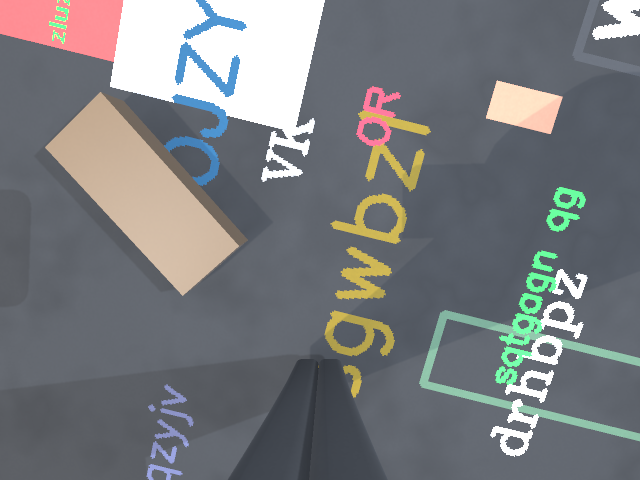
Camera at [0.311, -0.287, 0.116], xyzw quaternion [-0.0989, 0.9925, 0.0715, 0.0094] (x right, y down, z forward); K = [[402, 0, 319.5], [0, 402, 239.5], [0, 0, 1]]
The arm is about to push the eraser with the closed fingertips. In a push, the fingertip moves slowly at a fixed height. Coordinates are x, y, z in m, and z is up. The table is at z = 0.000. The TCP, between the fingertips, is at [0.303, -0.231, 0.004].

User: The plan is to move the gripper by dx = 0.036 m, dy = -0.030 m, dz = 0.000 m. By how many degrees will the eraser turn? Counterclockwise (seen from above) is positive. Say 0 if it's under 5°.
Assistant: 0
